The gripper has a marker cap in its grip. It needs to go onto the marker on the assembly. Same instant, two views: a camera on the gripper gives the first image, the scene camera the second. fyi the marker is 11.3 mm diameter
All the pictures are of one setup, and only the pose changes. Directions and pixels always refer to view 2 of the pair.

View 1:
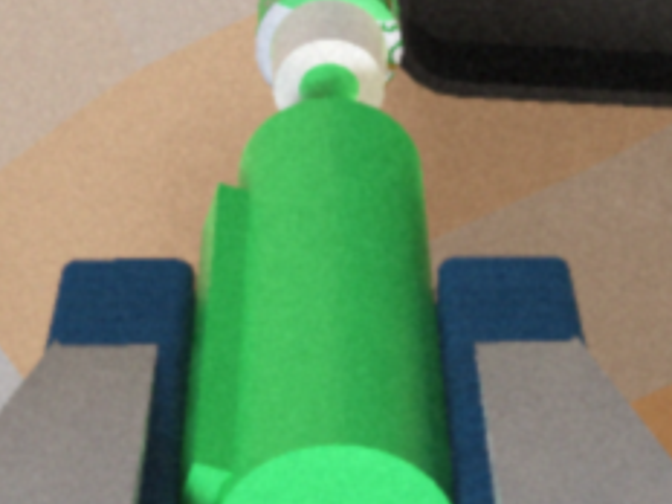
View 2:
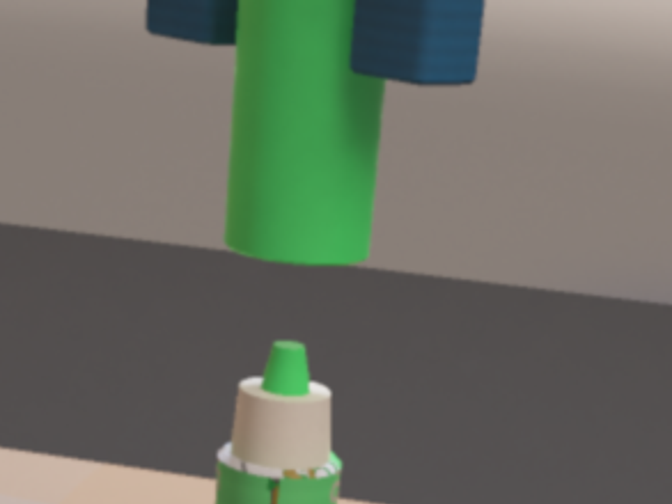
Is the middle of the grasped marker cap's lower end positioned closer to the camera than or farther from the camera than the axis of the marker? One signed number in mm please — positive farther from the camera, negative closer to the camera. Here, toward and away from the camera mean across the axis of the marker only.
0.0

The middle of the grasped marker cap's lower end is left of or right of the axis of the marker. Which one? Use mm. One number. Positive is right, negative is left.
0.0

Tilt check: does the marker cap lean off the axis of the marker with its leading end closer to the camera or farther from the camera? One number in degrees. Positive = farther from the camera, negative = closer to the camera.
0.0
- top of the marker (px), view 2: [288, 345]
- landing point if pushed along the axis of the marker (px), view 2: [288, 345]

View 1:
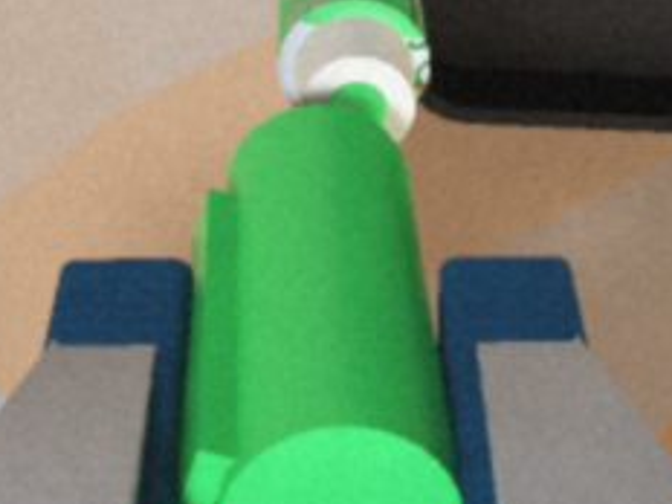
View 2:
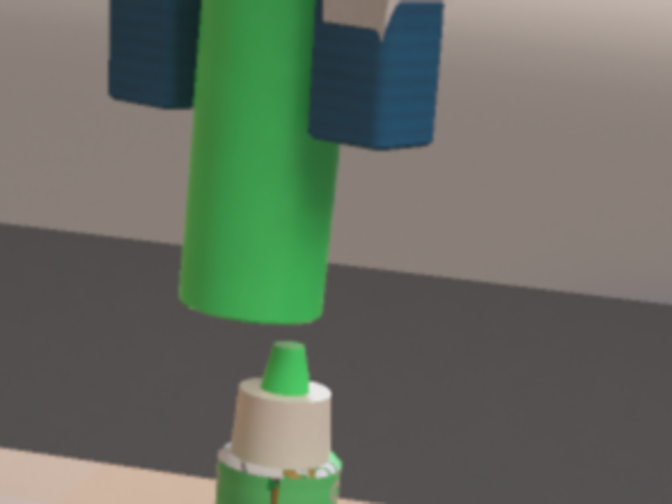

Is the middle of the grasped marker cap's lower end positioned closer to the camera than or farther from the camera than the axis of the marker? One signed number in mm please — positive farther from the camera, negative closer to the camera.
0.3

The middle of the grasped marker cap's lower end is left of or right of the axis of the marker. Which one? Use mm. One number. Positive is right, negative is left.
-4.5

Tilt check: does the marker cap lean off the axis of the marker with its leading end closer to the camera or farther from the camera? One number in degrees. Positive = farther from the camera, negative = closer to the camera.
-0.4
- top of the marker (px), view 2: [288, 345]
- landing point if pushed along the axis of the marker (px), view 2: [247, 340]

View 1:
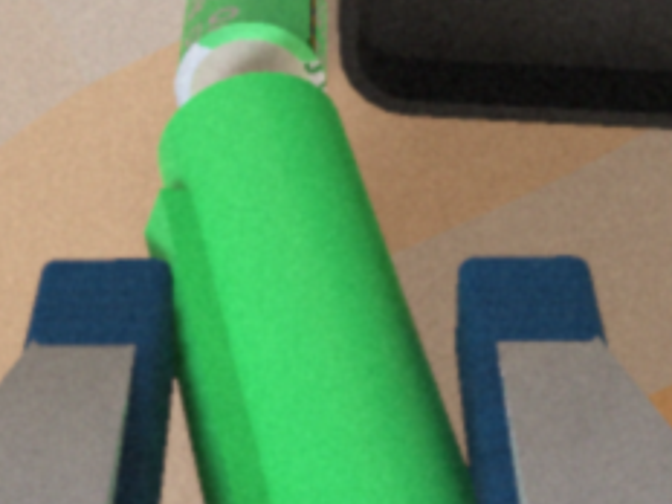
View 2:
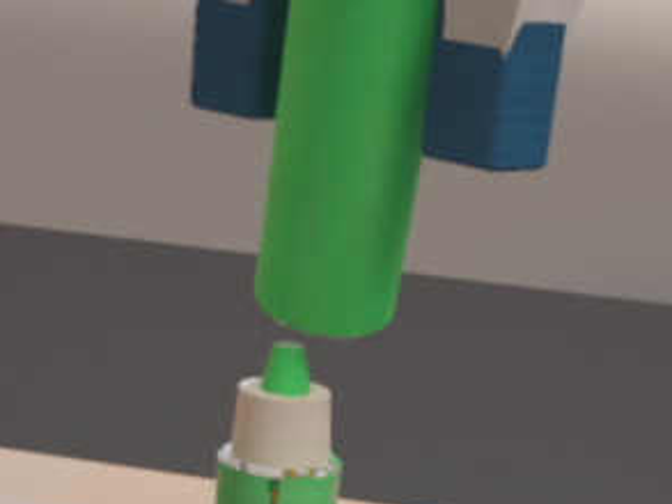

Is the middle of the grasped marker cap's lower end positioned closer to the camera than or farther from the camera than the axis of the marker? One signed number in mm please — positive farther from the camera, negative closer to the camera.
3.5

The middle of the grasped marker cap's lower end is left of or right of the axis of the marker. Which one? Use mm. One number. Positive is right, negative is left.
3.5

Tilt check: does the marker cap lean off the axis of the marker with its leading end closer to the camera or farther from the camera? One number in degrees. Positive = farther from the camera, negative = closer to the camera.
16.9
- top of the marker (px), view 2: [288, 345]
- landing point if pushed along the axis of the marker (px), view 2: [320, 340]

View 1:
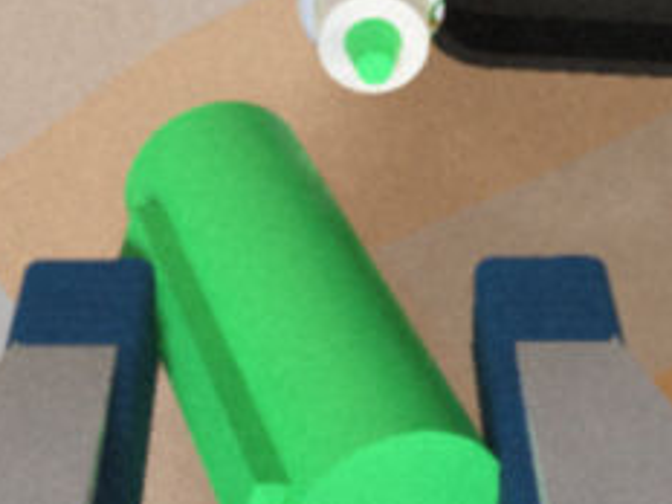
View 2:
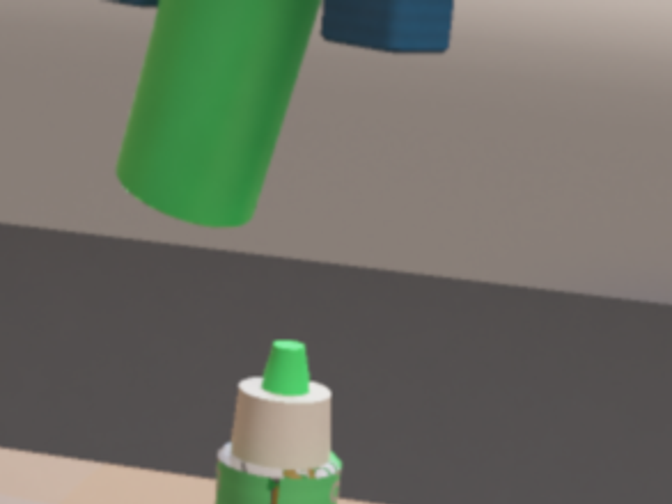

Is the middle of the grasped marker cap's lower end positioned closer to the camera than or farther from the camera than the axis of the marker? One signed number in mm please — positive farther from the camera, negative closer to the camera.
6.7

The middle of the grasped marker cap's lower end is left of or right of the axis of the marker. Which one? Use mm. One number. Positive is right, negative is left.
-12.4

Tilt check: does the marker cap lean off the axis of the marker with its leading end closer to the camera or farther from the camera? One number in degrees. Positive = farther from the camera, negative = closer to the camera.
12.5
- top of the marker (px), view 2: [288, 345]
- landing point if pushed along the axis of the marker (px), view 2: [178, 320]

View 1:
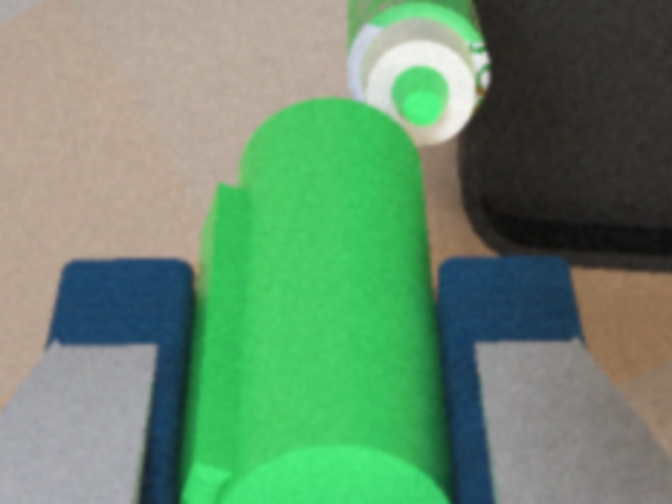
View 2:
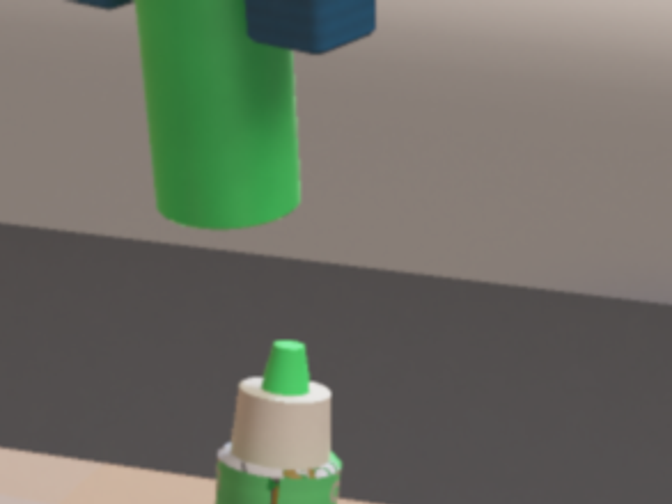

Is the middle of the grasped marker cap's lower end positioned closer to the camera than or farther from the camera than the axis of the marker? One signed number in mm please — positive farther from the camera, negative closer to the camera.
3.8

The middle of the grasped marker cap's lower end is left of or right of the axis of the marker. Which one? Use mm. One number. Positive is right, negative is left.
-7.6

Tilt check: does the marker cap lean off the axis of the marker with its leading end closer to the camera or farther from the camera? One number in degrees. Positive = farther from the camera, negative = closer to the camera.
11.3
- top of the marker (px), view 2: [288, 345]
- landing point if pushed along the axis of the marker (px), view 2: [220, 330]
